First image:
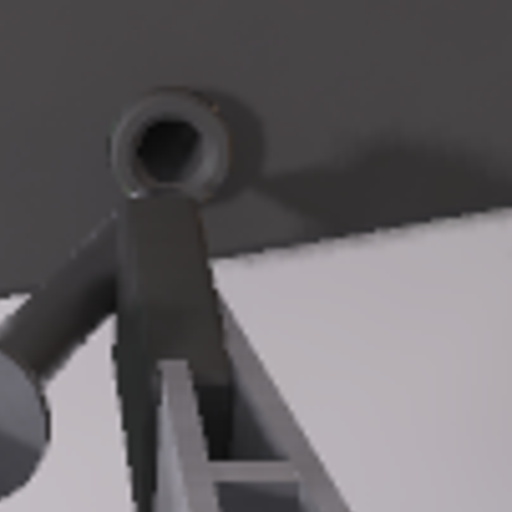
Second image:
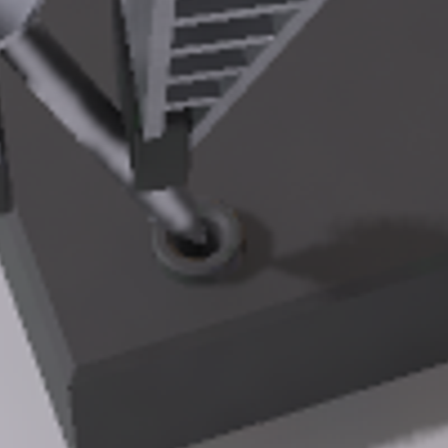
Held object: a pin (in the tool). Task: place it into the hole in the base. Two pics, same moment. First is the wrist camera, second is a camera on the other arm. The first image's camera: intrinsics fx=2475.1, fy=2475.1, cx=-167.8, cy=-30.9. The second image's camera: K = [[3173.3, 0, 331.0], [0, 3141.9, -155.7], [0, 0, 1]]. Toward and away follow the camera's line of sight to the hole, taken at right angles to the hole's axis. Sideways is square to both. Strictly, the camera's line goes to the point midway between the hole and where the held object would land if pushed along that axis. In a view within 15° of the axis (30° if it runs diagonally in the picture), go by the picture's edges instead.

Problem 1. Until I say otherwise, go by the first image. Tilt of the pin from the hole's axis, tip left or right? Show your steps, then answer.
Tip at (178, 192)
30 mm back along its center line: (48, 328)
If it were straight, that would be at (240, 338)
The difference has a component of 173.3 px left
At about 16.38 px/mm, that's 173.3 / 16.38 = 10.6 mm
Its tail end leans asin(10.6 / 30) = 21° that way, so its tip points right
=> Right
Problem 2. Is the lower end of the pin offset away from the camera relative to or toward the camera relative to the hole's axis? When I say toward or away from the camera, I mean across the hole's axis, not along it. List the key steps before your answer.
The first image: tip at (178, 192), hole at (172, 154)
The second image: tip at (203, 241), hole at (198, 233)
Let g be the gap along the axis, d the offset away from the first image's camera, and s the offset to the right in the first image
s ≈ -0.8 mm
In the first image it looks 2.7 mm out along the axis: 0.3 g + 0.95 d + 0.01 s = 2.7
In the second image it looks -0.7 mm out along the axis: 0.56 g - 0.72 d + 0.4 s = -0.7
Solving: g = 2.1 mm, d = 2.2 mm
=> Away
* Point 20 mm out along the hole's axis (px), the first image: (210, 239)
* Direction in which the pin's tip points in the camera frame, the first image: [0.39, -0.20, 0.90]
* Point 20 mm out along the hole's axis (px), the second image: (191, 113)
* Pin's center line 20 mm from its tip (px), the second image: (114, 142)
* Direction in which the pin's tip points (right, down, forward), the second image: [0.38, 0.55, 0.75]
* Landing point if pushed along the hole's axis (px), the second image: (203, 252)
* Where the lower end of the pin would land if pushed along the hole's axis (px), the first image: (174, 184)
